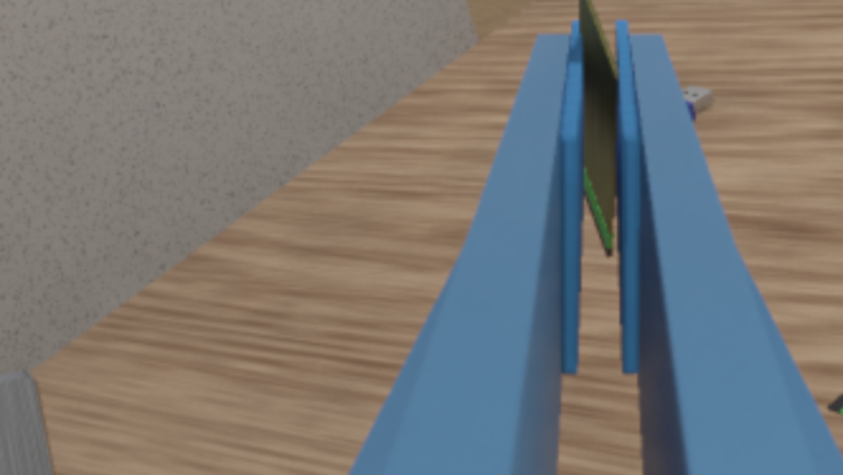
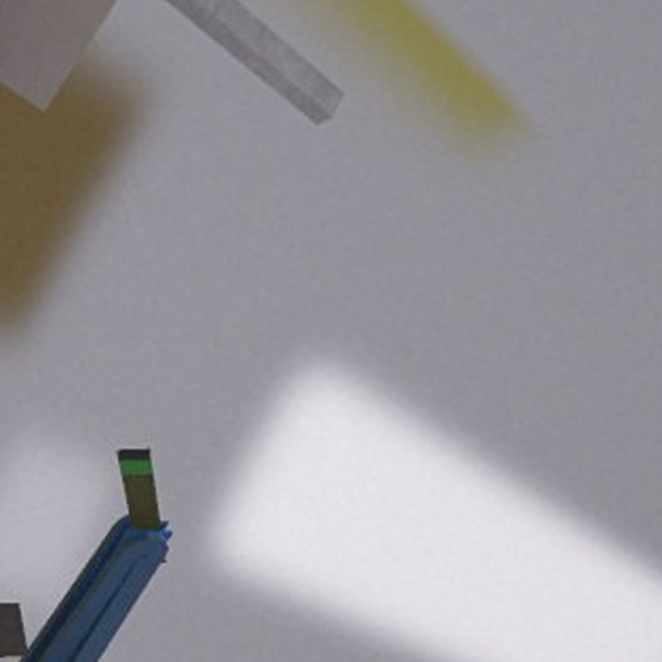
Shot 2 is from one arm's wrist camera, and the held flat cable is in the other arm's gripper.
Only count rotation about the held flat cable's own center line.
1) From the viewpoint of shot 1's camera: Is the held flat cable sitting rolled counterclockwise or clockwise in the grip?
counterclockwise

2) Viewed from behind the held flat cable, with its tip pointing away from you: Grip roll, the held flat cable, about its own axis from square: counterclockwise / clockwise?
counterclockwise

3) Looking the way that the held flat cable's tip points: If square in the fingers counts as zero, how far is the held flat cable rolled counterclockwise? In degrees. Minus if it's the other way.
19.7

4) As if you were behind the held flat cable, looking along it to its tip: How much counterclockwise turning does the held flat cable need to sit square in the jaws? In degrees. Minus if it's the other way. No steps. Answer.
-19.7
